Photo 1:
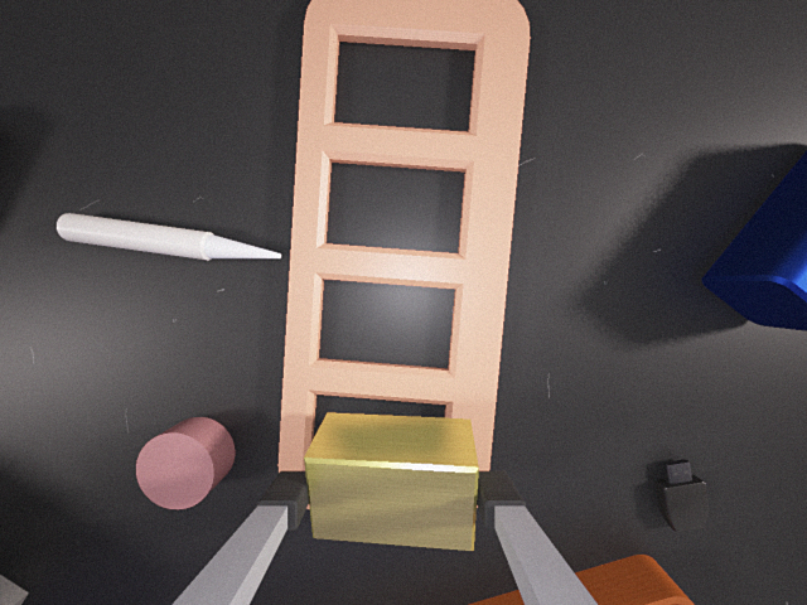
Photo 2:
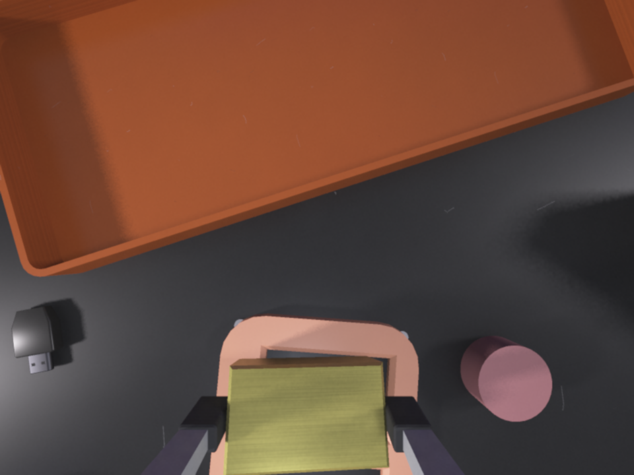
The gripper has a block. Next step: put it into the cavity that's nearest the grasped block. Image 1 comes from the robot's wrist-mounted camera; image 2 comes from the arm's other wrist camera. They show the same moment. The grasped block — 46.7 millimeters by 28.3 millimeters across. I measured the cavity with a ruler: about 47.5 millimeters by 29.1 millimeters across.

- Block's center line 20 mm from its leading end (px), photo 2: (307, 414)
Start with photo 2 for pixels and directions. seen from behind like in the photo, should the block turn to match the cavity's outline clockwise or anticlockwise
clockwise
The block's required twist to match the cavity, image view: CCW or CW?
CW
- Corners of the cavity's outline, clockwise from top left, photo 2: (265, 350), (391, 360), (386, 439), (259, 430)
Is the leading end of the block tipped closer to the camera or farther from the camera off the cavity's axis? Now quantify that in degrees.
Farther, 13 degrees
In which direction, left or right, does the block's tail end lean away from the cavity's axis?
Right
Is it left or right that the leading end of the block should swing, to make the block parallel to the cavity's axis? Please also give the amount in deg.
Right, 5 degrees
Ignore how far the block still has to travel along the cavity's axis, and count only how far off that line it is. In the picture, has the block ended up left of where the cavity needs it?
Yes
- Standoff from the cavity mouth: 4.8 mm
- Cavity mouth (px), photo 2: (325, 394)
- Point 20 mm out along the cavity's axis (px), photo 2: (328, 424)
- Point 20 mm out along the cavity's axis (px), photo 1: (369, 473)
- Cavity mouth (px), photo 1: (376, 441)
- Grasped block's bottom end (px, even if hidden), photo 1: (398, 450)
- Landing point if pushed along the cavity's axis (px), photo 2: (304, 393)
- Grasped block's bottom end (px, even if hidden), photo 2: (304, 399)
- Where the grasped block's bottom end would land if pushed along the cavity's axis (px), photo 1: (399, 443)
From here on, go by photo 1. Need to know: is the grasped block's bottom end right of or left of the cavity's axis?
Right
